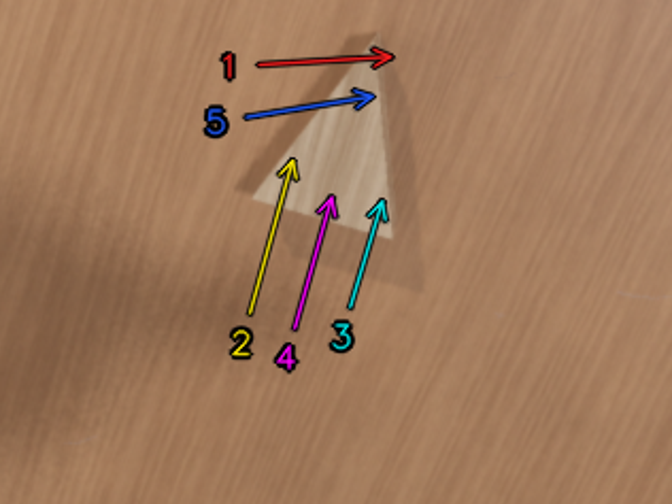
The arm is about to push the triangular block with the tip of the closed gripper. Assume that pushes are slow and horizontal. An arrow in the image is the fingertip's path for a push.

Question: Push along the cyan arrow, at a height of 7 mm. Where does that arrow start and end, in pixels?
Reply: From (350, 307) to (382, 201)

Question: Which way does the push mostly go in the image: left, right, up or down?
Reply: up

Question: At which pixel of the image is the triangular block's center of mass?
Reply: (342, 153)

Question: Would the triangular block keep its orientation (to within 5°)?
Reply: No
